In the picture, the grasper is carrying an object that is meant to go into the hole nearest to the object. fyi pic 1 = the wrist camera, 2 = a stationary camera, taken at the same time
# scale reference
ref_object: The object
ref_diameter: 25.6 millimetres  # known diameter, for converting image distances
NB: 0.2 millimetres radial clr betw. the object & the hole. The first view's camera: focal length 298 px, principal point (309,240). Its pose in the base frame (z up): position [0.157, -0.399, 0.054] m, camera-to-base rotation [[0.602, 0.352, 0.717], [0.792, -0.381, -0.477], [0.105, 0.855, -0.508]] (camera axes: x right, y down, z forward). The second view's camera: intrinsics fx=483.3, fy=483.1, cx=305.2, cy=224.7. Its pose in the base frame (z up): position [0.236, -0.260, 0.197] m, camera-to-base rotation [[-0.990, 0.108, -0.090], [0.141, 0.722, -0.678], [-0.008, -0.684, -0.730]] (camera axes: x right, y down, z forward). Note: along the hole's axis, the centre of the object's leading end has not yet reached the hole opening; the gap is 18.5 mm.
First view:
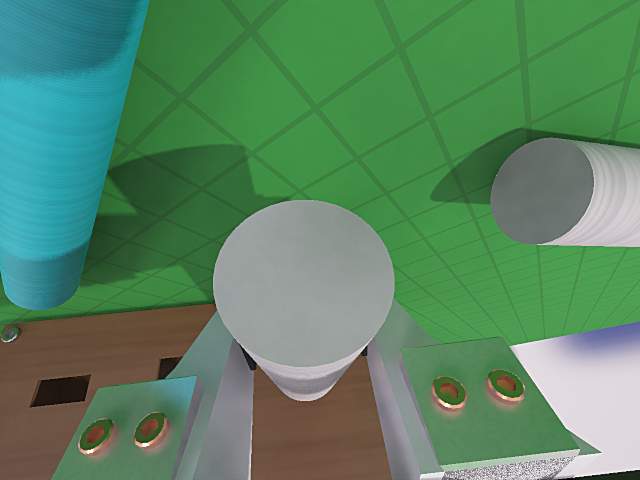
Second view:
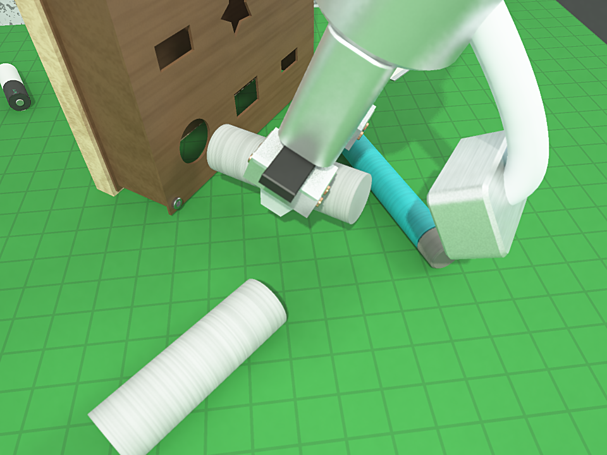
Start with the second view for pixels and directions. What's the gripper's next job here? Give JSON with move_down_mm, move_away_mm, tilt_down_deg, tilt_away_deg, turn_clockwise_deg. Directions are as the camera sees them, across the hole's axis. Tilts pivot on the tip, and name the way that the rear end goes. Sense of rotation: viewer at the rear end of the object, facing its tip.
{"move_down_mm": 2.0, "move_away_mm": 1.9, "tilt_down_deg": 0, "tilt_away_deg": 0, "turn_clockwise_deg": 0}
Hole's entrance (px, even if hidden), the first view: (305,362)
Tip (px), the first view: (305,362)
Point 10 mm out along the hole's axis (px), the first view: (305,358)
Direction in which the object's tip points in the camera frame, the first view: [-0.01, 0.51, 0.86]
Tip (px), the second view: (222,147)
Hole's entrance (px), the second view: (195,141)
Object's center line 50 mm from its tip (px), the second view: (302,177)
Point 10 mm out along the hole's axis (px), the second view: (210,147)
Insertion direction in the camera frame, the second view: [-0.87, -0.35, 0.34]
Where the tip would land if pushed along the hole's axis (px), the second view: (194,137)
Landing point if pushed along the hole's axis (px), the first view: (305,369)

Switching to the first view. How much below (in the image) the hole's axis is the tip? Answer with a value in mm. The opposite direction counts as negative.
2.8
